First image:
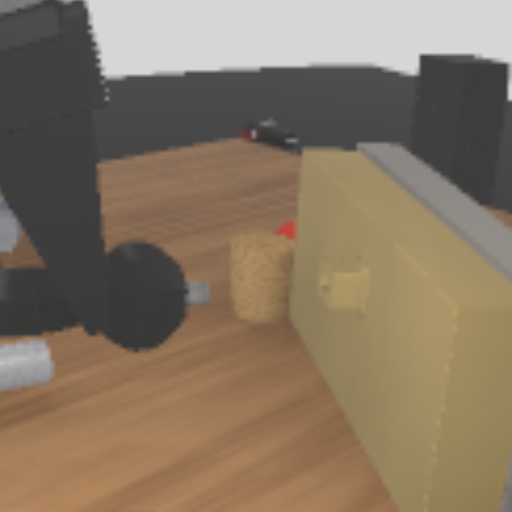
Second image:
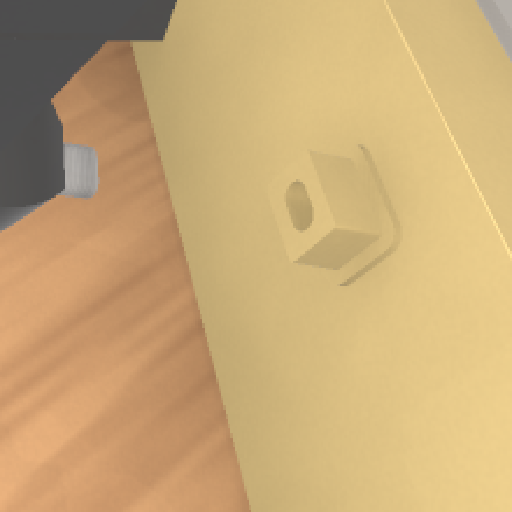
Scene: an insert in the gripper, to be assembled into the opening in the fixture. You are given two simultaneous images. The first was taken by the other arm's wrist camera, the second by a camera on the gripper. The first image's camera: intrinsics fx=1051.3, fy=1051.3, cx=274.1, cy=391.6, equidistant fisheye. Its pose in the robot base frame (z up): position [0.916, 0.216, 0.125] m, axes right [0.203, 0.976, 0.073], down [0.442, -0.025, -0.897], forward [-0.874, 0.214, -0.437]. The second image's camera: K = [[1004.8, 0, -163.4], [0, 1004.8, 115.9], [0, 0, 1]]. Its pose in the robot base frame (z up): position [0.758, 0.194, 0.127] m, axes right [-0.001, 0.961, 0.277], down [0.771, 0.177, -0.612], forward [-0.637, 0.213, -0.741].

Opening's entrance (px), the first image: [325, 282]
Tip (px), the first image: [208, 292]
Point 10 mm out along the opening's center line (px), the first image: [285, 282]
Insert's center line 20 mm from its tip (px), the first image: [126, 296]
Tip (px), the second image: [90, 172]
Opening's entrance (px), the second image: [298, 205]
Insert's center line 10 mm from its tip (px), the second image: [19, 163]
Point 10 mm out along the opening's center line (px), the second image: [232, 193]
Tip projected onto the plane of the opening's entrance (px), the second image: [281, 207]
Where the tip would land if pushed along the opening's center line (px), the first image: [322, 291]
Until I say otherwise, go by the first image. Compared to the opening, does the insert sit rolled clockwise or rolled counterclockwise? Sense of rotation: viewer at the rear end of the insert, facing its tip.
Clockwise
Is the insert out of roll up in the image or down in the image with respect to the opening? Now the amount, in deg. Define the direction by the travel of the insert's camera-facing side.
17 degrees down
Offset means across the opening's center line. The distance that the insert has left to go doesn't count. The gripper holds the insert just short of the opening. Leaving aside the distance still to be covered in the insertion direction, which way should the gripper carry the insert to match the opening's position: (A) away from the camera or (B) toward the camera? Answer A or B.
B
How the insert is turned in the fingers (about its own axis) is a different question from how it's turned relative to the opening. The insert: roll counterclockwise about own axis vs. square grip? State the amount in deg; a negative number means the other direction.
-18
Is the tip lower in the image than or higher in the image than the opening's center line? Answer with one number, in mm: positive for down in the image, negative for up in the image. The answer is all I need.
2.3
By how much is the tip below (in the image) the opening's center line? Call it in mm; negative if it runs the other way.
2.3
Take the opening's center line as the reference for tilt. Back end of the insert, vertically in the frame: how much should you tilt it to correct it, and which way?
2°, up
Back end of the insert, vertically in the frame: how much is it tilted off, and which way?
2°, down
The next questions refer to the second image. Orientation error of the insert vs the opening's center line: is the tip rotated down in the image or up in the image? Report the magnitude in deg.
2 degrees up
